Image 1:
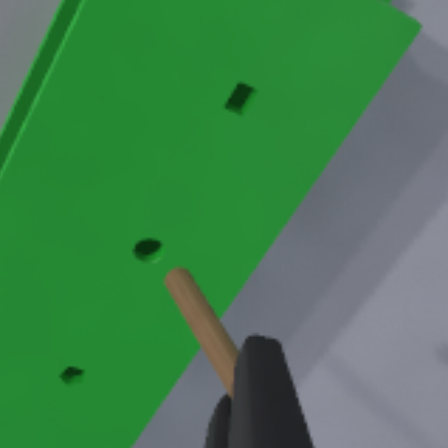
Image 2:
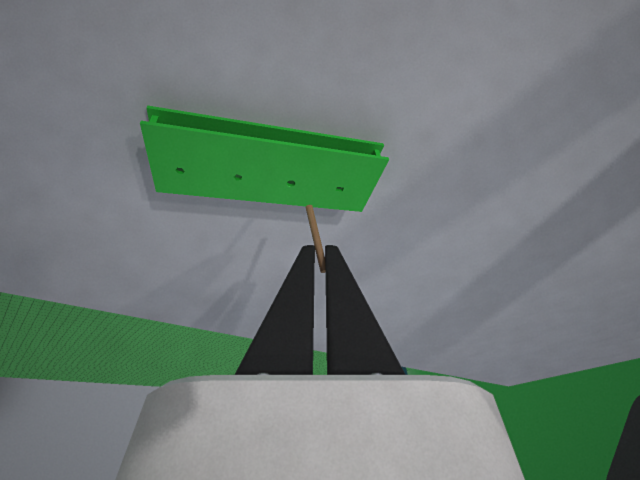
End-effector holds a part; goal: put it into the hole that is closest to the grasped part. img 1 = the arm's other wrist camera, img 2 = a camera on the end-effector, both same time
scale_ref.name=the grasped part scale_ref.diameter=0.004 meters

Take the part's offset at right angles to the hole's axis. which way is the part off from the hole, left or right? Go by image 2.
right
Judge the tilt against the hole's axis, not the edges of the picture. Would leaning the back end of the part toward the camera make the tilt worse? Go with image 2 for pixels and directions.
No
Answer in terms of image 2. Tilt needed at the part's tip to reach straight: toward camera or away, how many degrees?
Away, 11°
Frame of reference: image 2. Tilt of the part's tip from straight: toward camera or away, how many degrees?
Toward, 11°
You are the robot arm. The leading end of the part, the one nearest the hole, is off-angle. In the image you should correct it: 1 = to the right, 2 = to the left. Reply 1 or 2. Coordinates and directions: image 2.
1
